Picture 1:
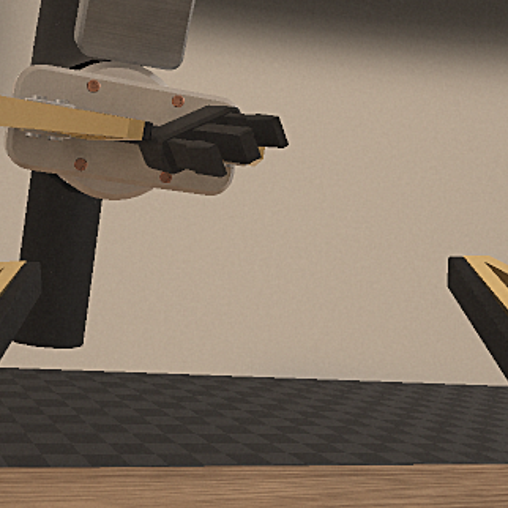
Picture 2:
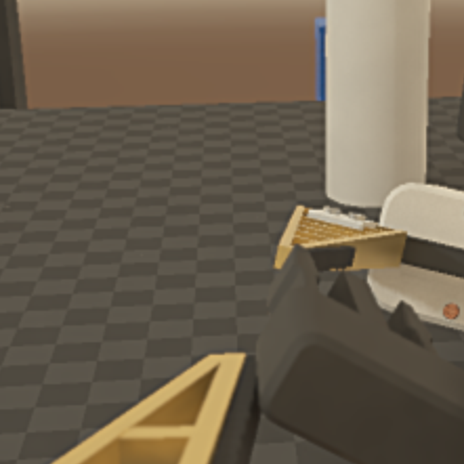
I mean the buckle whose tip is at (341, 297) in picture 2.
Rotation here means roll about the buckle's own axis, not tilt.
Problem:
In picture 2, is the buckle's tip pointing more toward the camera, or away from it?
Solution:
away
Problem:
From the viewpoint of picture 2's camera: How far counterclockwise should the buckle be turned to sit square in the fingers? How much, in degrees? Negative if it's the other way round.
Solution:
31.7
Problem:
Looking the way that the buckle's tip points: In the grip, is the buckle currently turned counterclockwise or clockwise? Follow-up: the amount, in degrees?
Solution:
31.7° clockwise
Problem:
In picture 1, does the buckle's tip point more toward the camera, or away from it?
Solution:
toward
